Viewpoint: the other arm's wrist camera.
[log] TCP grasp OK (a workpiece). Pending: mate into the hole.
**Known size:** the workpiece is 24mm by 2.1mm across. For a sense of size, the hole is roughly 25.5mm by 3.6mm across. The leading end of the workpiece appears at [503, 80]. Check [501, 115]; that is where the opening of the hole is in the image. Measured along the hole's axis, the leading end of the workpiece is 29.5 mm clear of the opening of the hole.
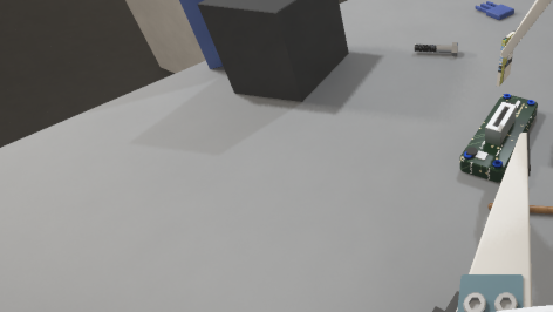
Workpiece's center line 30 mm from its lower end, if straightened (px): [505, 40]
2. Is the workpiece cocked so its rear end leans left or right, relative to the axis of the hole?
Right
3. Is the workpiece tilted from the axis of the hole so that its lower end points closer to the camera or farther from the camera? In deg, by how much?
Closer, 9°
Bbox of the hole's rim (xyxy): [492, 105, 509, 126]
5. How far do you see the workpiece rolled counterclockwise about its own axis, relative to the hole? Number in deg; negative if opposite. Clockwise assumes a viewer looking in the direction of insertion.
+2
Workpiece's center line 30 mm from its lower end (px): [509, 38]
